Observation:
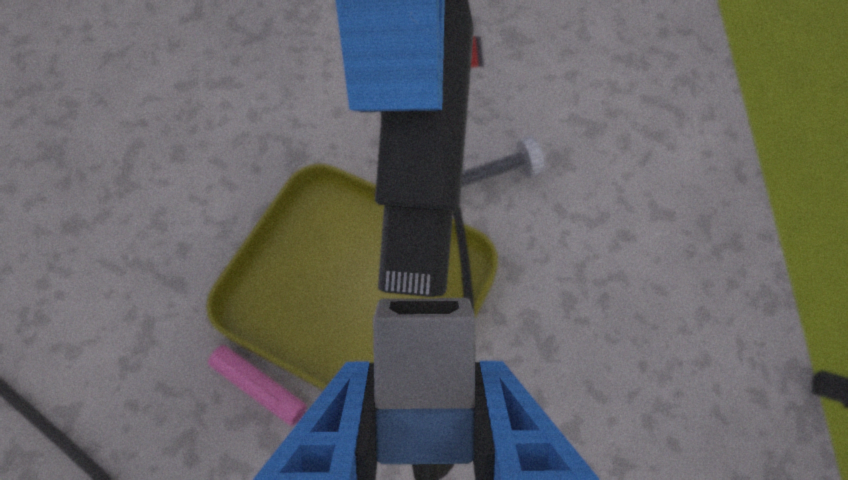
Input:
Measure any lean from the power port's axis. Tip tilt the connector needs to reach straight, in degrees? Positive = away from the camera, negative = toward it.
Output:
+7°
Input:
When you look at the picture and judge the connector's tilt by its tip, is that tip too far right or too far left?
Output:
The tip is too far left.
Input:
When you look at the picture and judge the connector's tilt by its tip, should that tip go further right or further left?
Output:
The tip should go further right.
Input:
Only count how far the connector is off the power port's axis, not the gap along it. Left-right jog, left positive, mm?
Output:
-2.4 mm
